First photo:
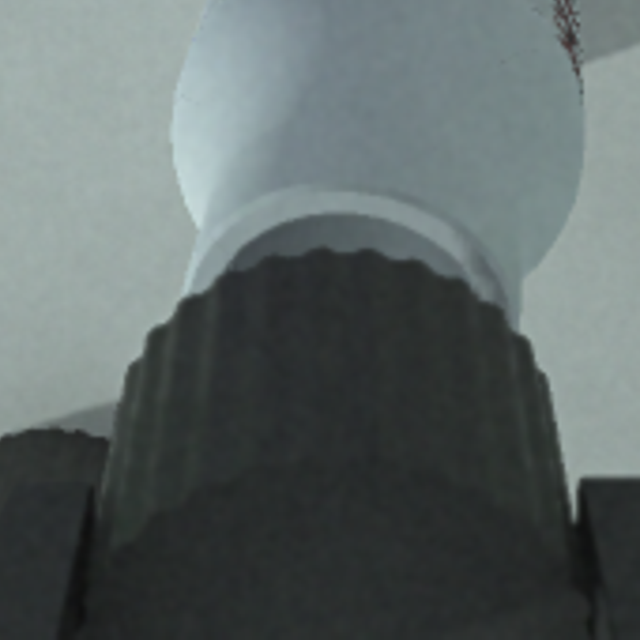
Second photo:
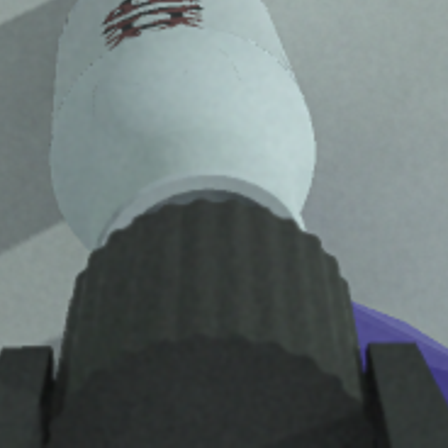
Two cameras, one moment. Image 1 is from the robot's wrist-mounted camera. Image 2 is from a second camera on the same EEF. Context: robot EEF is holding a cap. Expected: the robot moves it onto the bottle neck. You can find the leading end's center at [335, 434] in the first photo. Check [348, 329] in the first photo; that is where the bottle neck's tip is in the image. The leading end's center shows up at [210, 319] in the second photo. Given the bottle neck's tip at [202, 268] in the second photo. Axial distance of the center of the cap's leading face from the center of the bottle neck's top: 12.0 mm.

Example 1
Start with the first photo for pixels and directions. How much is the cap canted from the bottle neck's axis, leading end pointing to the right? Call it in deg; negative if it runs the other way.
-6
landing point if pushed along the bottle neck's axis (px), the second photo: [201, 263]
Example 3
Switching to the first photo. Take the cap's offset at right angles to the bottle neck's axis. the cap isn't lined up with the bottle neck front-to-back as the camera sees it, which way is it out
back, away from the camera
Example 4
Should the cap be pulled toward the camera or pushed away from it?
pulled
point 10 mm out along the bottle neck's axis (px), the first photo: [337, 408]
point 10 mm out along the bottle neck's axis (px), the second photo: [209, 315]
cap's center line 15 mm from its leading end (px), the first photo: [335, 572]
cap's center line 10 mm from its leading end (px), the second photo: [210, 376]
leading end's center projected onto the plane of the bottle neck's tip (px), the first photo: [349, 338]
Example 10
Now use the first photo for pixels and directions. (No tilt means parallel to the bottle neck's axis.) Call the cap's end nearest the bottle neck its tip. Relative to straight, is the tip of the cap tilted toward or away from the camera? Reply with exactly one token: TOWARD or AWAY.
AWAY
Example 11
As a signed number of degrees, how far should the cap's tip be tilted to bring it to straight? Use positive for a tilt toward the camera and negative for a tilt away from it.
+3°
